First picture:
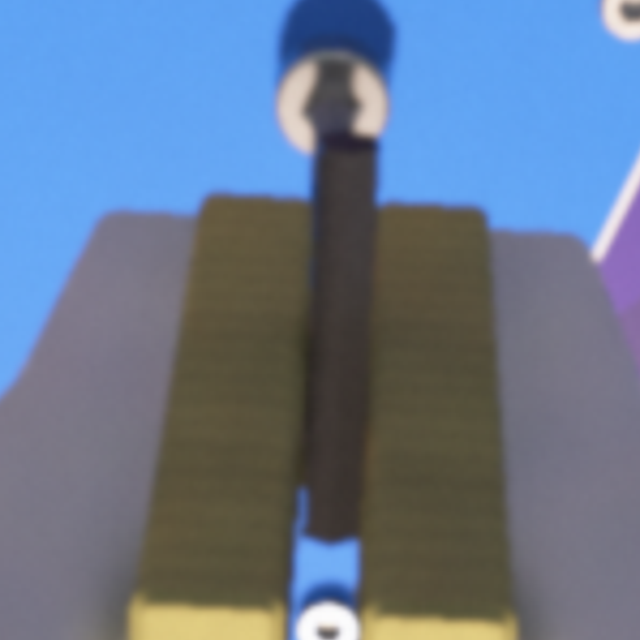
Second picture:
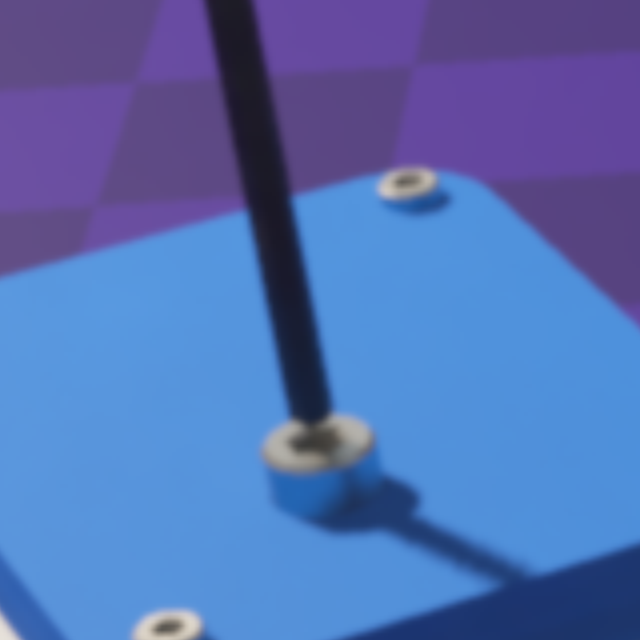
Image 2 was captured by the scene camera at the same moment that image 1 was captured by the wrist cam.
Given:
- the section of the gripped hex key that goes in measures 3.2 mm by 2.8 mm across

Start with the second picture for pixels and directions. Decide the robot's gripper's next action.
Roll the gripped hex key 20° clockwise, as seen from its rear end. Then push it straight in.
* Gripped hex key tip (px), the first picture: [332, 118]
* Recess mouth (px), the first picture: [332, 108]
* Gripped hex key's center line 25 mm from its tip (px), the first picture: [332, 268]
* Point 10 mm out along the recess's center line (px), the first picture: [332, 162]
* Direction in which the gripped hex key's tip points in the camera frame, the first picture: [0.00, -0.39, 0.92]
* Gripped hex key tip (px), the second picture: [312, 417]
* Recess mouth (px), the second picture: [317, 439]
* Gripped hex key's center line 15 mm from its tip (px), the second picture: [272, 217]
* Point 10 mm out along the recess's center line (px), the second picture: [291, 308]
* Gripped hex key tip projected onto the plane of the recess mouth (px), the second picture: [317, 439]
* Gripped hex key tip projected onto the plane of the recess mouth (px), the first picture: [332, 109]
